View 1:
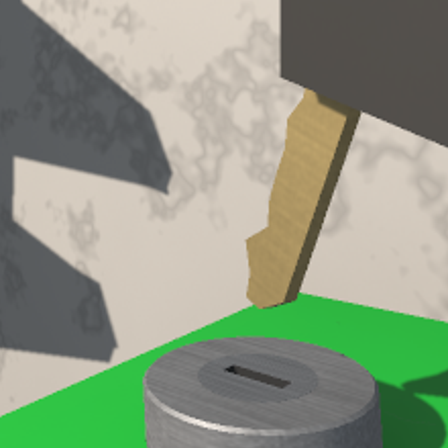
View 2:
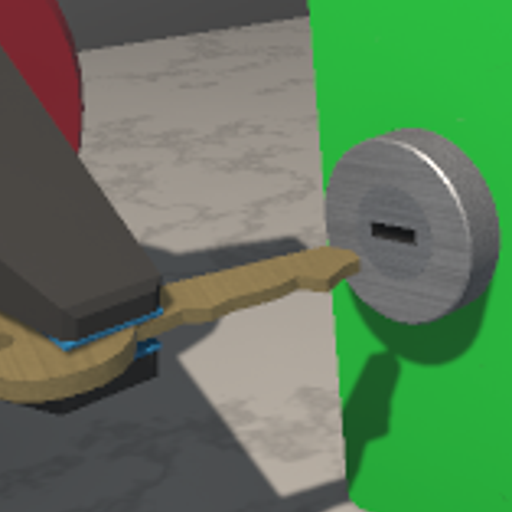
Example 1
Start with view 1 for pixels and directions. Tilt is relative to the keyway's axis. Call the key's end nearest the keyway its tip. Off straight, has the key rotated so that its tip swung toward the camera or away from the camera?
Away from the camera

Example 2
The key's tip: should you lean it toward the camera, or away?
toward

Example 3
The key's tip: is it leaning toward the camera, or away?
away

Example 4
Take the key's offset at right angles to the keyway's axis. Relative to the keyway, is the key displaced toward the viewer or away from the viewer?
Away from the viewer

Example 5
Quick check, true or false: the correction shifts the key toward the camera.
True

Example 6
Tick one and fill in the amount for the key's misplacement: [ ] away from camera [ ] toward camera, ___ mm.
Away from camera, 1.5 mm

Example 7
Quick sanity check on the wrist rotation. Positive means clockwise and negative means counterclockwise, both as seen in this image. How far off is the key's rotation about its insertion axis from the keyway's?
13°

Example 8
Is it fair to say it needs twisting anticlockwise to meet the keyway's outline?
Yes

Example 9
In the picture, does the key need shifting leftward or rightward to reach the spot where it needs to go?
It needs shifting leftward.

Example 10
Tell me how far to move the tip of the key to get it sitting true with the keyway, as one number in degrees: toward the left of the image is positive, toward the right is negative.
-19°

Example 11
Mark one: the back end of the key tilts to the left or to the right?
right
